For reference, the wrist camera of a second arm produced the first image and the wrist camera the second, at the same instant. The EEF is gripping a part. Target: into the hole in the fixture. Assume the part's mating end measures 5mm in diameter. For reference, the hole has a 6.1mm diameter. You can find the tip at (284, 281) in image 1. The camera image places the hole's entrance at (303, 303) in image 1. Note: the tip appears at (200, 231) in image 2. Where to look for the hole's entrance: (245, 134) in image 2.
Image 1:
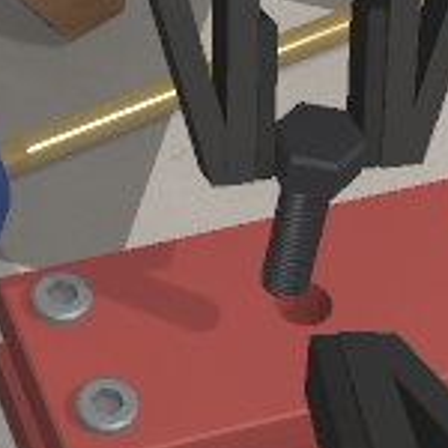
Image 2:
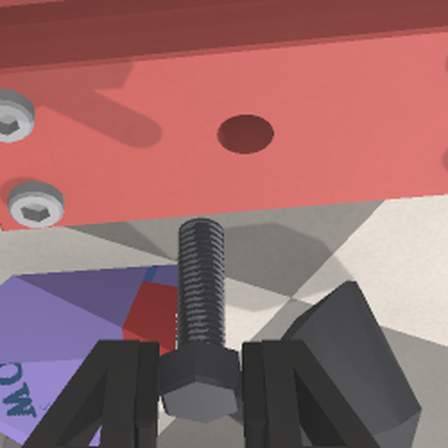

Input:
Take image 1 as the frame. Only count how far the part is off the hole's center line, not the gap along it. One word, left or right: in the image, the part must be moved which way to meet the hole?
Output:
right
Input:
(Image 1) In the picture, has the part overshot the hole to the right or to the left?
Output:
It has overshot to the left.
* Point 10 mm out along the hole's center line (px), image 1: (319, 241)
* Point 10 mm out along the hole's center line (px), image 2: (247, 206)
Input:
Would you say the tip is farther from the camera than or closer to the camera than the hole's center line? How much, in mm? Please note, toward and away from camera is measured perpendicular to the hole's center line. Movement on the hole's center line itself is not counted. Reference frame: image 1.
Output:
6 mm closer
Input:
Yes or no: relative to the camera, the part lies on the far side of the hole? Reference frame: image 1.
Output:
No
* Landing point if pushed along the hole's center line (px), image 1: (270, 341)
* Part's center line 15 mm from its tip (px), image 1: (308, 179)
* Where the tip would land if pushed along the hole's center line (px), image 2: (200, 162)
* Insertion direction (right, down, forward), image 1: [-0.03, 0.58, 0.81]
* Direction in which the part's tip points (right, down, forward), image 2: [0.00, -0.84, 0.54]
